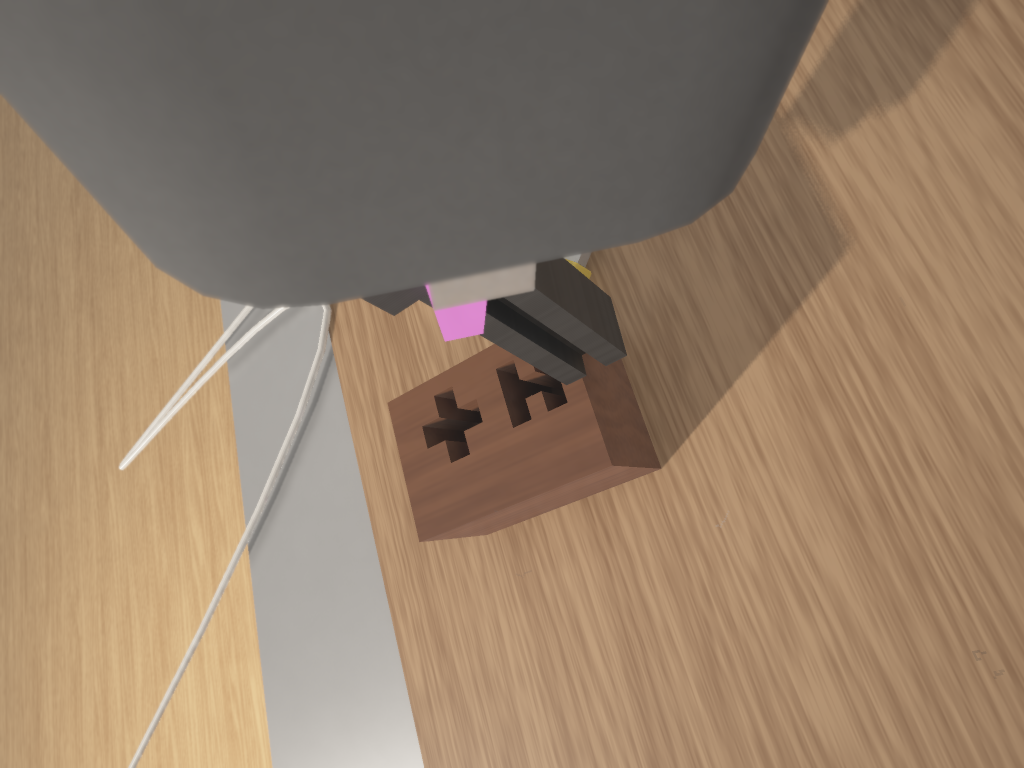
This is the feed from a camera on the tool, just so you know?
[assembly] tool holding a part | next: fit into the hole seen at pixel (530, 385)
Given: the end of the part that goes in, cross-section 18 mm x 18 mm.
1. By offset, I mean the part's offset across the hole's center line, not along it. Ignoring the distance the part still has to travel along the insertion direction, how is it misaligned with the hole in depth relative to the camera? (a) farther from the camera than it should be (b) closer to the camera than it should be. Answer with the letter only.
b

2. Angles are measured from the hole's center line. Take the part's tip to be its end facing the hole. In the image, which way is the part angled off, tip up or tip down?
Tip down

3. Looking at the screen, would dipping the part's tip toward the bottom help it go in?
No

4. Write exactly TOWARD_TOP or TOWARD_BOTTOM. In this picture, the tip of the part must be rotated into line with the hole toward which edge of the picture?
TOWARD_TOP

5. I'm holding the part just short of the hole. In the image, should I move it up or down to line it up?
down

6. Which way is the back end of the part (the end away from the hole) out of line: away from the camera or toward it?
Away from the camera

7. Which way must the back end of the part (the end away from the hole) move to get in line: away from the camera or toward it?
Toward it

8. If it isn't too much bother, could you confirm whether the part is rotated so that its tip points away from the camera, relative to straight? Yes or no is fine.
No
